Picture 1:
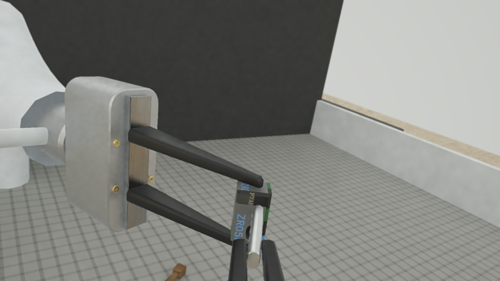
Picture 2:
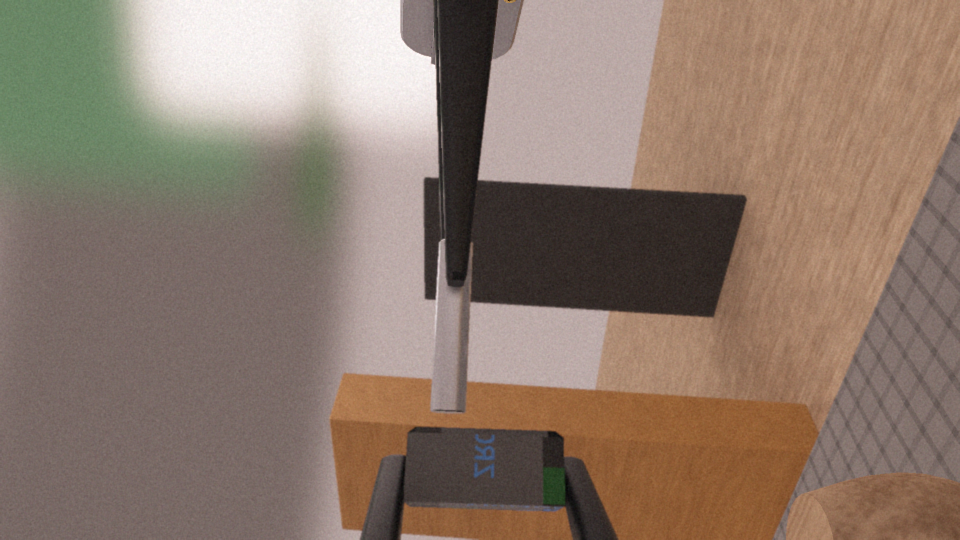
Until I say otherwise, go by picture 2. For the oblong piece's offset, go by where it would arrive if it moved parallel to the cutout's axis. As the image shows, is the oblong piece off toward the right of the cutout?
No
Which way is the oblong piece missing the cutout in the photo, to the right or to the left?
It's missing it to the left.
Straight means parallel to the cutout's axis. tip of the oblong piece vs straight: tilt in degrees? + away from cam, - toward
+5°
